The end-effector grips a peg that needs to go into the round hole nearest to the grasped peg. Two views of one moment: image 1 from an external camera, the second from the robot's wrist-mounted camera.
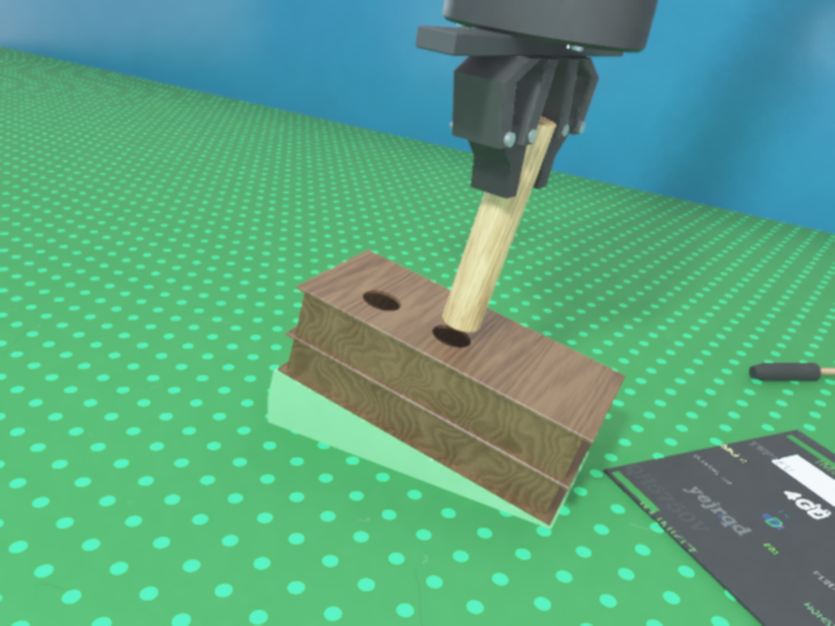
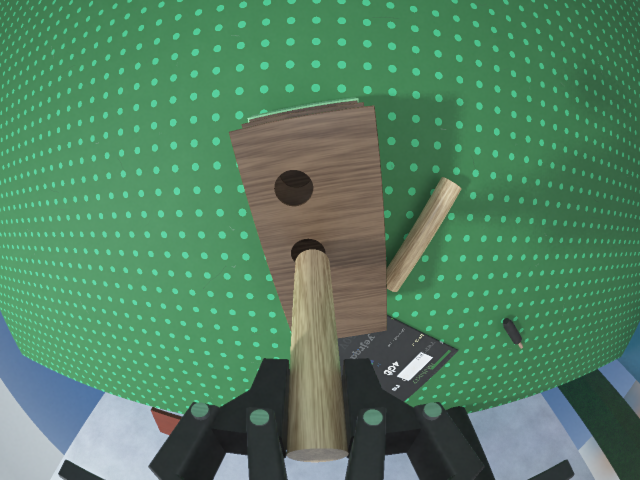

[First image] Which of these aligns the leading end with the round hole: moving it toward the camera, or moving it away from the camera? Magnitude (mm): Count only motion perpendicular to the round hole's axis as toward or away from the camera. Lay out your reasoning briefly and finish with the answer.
The first image: leading end at x=461, y=321, round hole at x=451, y=336
The second image: leading end at x=312, y=263, round hole at x=308, y=253
Let g be the gap along the axis, d the offset away from the first image's camera, and s the offset to the right in the first image
s ≈ 1.5 mm
In the first image it looks 7.2 mm out along the axis: 0.88 g + 0.48 d = 7.2
In the second image it looks 2.0 mm across the axis (right is positive): 0.9 d + 0.43 s = 2.0
Solving: g = 7.4 mm, d = 1.5 mm
Final answer: Toward, 1.5 mm
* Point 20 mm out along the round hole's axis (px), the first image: x=466, y=295
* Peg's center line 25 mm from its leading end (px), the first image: x=480, y=268
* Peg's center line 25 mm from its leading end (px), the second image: x=313, y=300
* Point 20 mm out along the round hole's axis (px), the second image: x=308, y=279
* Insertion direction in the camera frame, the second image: [-0.03, -0.52, 0.85]
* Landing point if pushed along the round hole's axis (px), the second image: x=312, y=254
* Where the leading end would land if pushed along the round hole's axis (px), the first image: x=455, y=335
